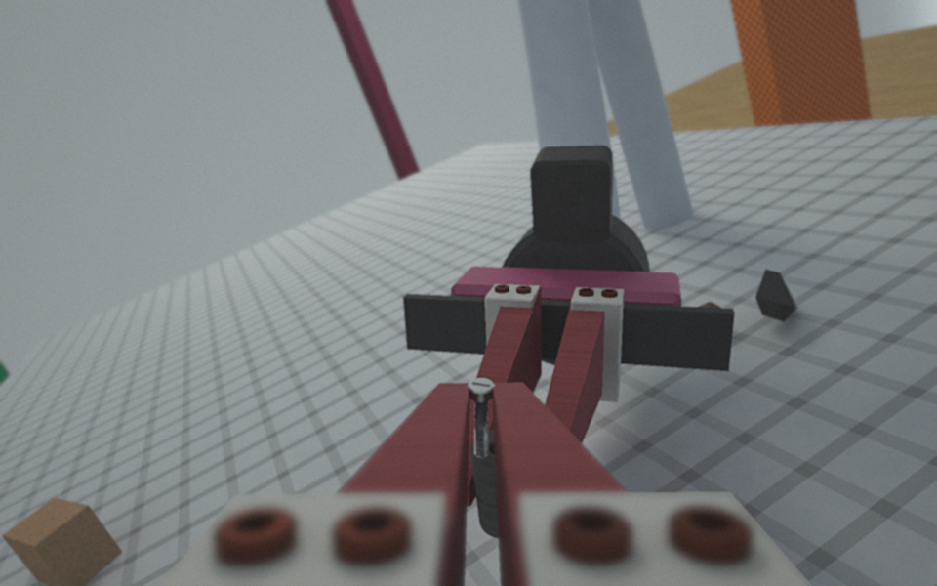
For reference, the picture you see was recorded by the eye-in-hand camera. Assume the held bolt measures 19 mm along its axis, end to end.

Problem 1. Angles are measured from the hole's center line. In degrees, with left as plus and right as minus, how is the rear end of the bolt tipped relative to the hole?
-5°

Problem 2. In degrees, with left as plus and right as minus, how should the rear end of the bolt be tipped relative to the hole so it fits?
+5°

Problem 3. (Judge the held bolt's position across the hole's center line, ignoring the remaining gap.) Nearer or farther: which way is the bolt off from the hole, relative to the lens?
Nearer

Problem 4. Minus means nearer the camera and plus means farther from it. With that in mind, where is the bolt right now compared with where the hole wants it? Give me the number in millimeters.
-2.9 mm

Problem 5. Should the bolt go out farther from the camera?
Yes

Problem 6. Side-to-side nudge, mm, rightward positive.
3.7 mm

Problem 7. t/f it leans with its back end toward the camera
false
